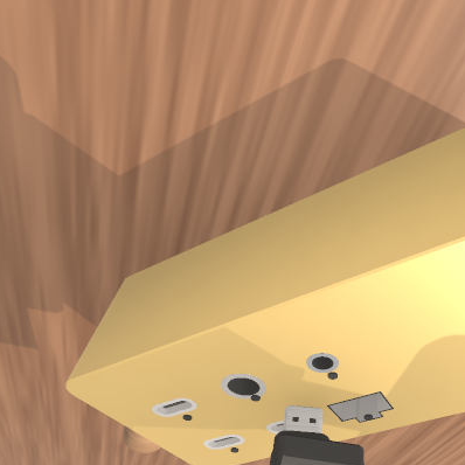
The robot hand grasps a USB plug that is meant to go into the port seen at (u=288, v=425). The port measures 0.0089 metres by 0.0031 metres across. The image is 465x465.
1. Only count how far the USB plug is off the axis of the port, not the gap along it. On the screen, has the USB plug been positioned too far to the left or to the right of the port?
It has been positioned too far to the right.

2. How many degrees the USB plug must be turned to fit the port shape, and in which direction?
36° counterclockwise

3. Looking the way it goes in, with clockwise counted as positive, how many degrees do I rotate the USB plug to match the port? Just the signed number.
-36

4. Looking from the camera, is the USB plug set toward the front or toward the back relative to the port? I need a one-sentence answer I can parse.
It is set toward the front.

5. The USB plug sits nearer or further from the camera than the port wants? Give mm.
Nearer, 8.0 mm.
